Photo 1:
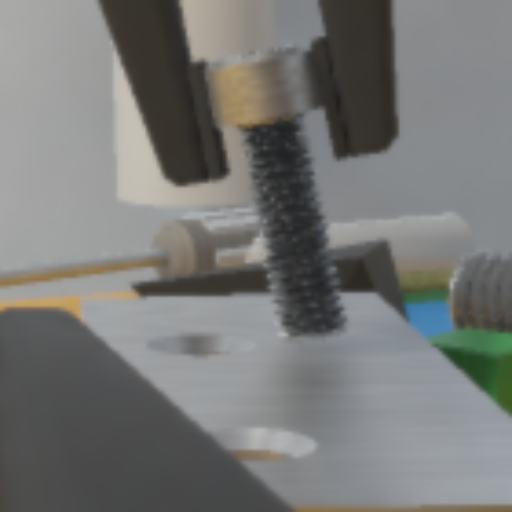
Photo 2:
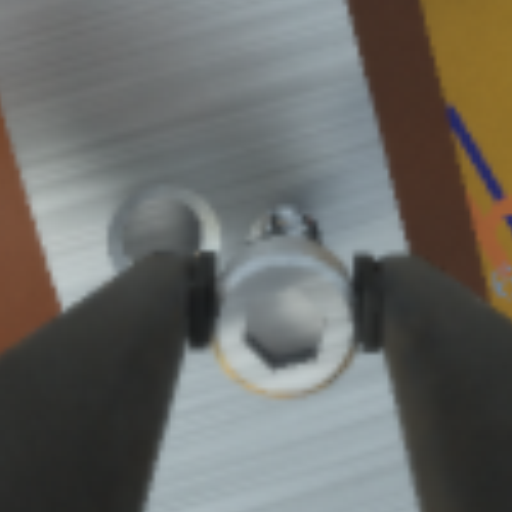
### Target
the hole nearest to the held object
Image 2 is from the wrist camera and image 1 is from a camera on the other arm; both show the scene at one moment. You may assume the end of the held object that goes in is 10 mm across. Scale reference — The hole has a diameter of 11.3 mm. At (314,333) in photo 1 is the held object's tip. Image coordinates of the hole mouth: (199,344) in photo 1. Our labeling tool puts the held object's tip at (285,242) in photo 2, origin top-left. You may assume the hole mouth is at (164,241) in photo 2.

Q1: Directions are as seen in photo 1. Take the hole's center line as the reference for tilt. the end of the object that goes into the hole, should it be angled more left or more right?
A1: left
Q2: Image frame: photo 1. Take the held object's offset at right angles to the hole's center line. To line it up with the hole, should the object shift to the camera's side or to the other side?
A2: the other side
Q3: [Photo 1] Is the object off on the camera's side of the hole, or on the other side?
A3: the camera's side
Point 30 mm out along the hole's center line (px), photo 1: (194,133)
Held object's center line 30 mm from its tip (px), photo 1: (271,122)
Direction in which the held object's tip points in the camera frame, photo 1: [0.20, 0.98, -0.01]
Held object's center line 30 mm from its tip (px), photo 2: (285,303)
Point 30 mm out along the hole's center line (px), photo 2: (184,302)
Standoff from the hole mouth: 2.1 mm
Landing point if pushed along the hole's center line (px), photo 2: (283,239)
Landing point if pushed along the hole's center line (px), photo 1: (314,348)
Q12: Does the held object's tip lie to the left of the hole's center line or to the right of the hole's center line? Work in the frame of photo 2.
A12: Right
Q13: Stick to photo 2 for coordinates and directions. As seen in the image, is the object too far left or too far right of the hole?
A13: Too far right
